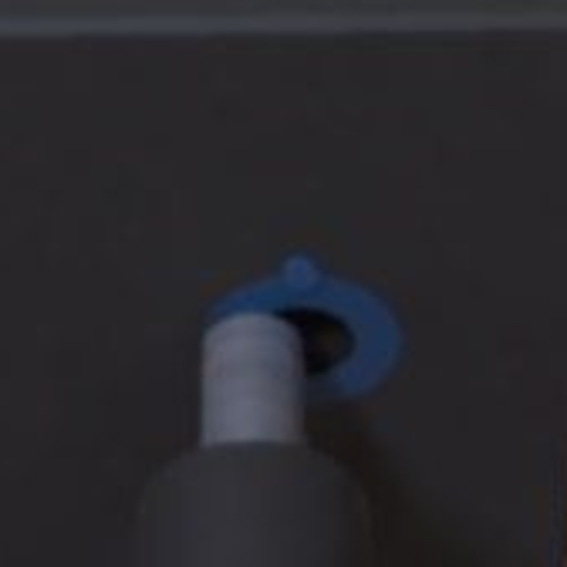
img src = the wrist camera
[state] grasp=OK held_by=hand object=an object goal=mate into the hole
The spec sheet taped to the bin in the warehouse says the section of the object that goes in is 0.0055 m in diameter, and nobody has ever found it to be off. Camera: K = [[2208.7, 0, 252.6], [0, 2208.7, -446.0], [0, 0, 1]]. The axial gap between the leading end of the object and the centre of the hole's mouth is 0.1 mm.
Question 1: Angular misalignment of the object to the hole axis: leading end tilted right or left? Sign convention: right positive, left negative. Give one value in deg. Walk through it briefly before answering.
Leading end at [253, 335]
10 mm back along its center line: [253, 494]
If it were straight, that would be at [253, 494]
The difference has a component of 0.0 px left
At about 19.21 px/mm, that's 0.0 / 19.21 = 0.0 mm
Its rear end leans asin(0.0 / 10) = 0° that way
Answer: 0
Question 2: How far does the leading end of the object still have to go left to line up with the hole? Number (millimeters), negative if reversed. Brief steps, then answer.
Leading end at [253, 335], hole at [301, 341]
Gap along the axis ≈ 0.1 mm
Pushed straight in, it lands at [253, 333]
Its miss has a component of 48.4 px left
Scale that way ≈ 17.85 px/mm
Offset = 48.4 / 17.85 = 2.7 mm
Answer: -2.7
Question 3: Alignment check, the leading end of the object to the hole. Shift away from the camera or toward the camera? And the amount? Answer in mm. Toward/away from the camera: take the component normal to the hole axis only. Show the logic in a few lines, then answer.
Leading end at [253, 335], hole at [301, 341]
Gap along the axis ≈ 0.1 mm
Pushed straight in, it lands at [253, 333]
Its miss has a component of 8.9 px toward the camera
Scale that way ≈ 11.78 px/mm
Offset = 8.9 / 11.78 = 0.8 mm
Answer: Away, 0.8 mm
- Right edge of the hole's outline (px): [355, 341]
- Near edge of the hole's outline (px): [301, 305]
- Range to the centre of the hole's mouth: 13.2 cm
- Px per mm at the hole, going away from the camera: 11.7
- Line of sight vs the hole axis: 52°
